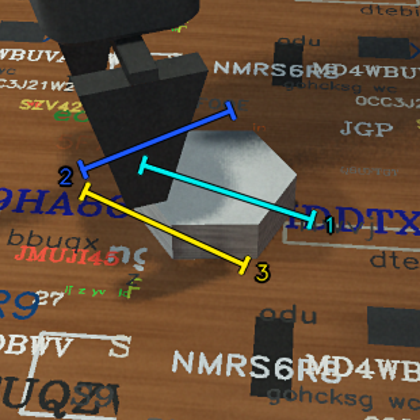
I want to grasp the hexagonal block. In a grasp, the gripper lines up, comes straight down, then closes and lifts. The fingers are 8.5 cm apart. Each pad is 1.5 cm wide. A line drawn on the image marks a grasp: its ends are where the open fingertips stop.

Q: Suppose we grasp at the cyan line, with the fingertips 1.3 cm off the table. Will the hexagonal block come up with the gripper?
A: Yes
